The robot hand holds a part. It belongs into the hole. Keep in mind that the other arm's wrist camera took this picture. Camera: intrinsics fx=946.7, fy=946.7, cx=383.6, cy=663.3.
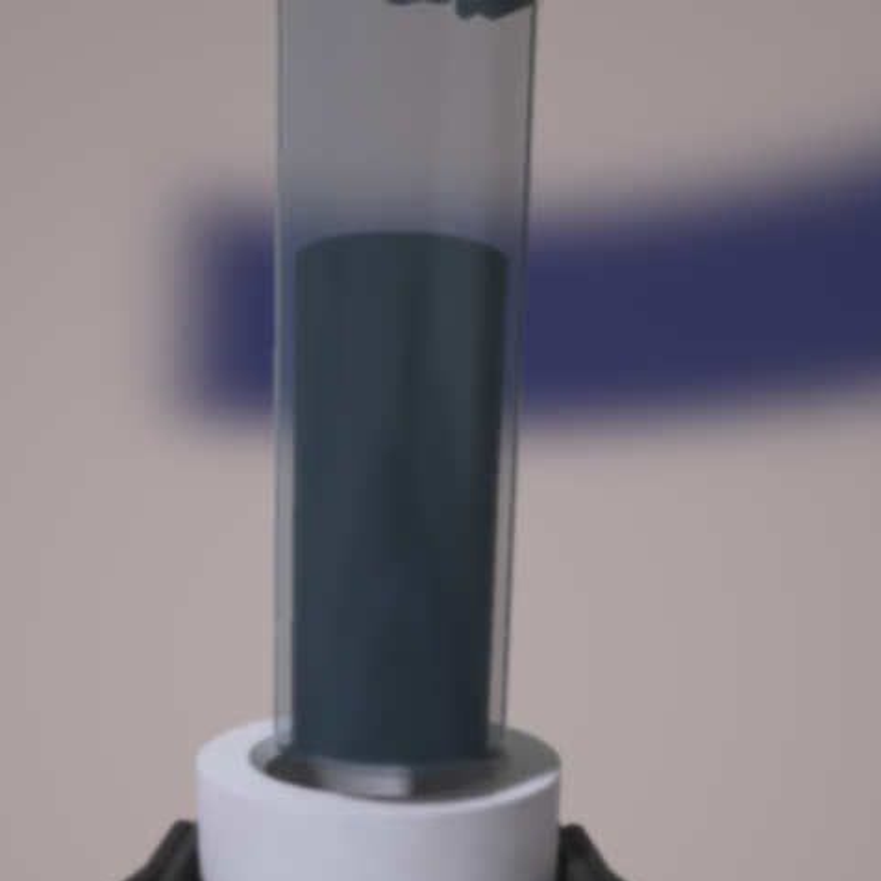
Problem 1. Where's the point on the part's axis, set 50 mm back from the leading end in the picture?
(400, 309)

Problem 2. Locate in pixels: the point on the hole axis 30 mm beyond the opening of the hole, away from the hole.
(381, 515)

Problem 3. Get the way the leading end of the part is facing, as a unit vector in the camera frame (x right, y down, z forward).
[-0.02, 0.99, 0.15]

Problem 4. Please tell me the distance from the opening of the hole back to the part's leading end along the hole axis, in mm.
2.9 mm

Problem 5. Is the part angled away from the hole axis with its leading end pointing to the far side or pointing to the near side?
Near side

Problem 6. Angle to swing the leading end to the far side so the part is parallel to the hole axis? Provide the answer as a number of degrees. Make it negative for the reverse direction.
+2

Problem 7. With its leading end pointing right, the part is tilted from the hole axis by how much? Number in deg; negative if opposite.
-1

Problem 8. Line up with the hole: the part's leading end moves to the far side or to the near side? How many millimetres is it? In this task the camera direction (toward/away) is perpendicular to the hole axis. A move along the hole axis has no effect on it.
Far side, 8.3 mm

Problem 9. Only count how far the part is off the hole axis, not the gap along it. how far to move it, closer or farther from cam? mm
farther, 8.3 mm

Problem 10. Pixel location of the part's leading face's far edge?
(388, 726)

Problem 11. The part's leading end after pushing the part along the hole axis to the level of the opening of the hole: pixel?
(388, 773)

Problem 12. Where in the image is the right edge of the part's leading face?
(492, 752)

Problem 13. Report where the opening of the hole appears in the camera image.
(379, 752)

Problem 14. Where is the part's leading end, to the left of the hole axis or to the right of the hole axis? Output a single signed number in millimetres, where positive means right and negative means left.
+1.2

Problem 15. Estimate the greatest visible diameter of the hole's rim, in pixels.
230 px

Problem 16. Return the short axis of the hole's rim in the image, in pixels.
66 px

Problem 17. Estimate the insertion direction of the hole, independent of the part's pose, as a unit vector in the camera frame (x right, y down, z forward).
[-0.01, 0.98, 0.19]

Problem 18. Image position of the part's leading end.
(389, 749)

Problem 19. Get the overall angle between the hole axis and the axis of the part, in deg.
2°
